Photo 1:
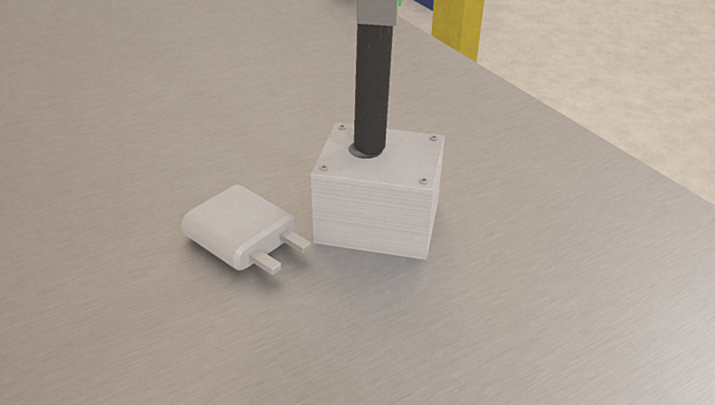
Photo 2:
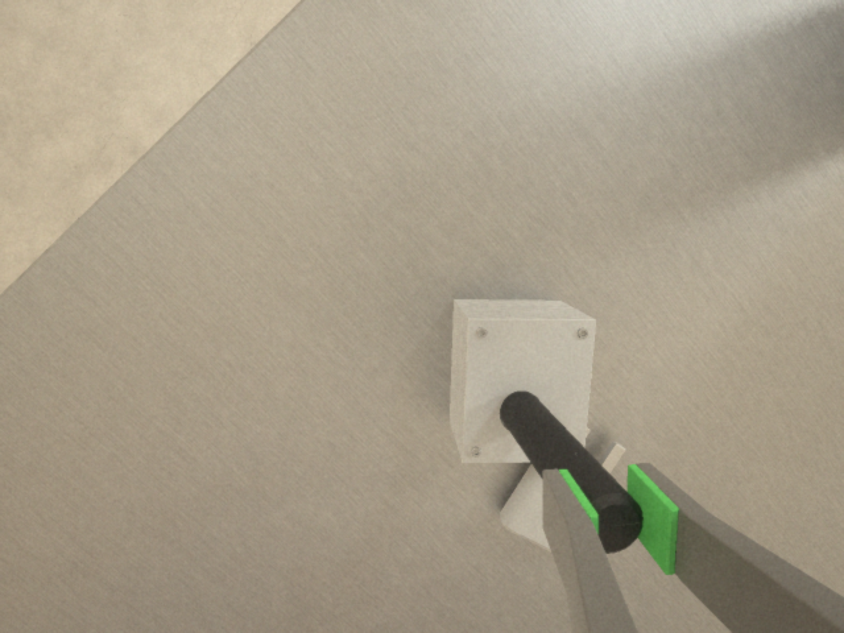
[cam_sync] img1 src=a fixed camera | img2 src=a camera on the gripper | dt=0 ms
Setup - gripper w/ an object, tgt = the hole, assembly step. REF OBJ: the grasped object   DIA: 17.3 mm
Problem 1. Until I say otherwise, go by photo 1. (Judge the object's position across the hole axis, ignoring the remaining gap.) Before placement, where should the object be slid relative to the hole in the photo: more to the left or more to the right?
It should be slid more to the left.
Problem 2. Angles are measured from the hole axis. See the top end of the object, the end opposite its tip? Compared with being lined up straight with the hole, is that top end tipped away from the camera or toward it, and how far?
Toward the camera, 2 degrees.
